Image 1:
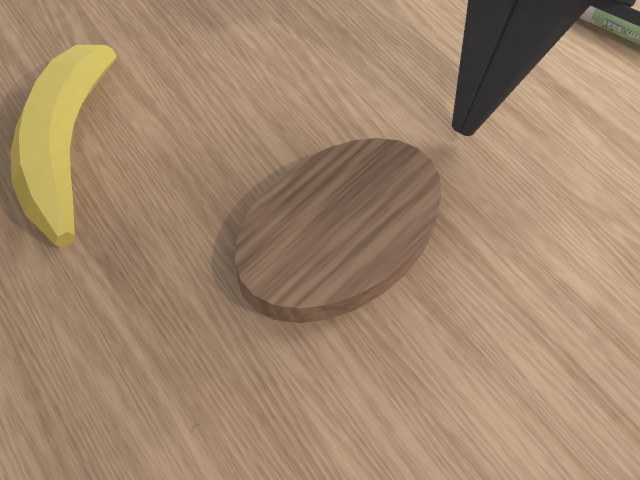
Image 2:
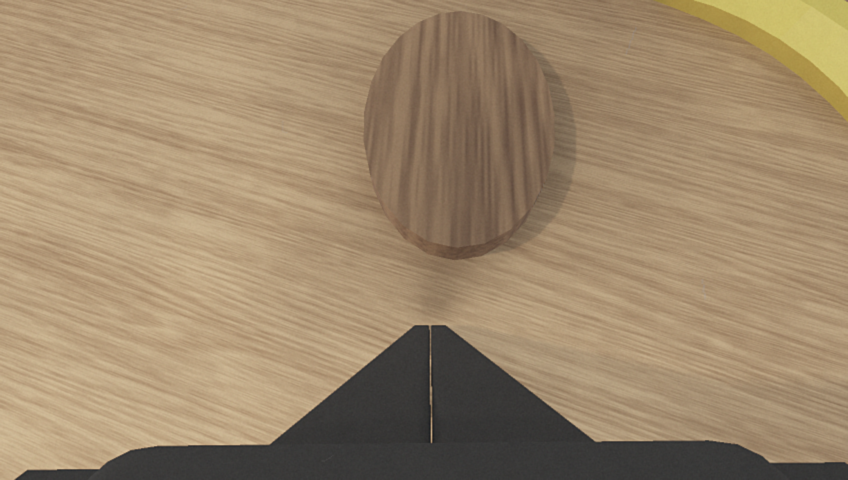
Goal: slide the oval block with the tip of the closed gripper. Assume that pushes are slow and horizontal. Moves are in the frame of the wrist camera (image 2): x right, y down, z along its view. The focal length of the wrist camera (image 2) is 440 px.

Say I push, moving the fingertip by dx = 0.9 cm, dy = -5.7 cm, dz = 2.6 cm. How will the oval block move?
It slides along with almost no turn.

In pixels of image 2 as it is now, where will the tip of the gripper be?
(452, 175)

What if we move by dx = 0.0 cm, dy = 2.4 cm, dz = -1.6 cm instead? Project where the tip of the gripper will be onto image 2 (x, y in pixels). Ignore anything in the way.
(430, 420)

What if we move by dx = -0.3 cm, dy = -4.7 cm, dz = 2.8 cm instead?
(421, 199)

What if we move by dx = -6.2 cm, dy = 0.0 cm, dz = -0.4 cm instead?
(243, 333)
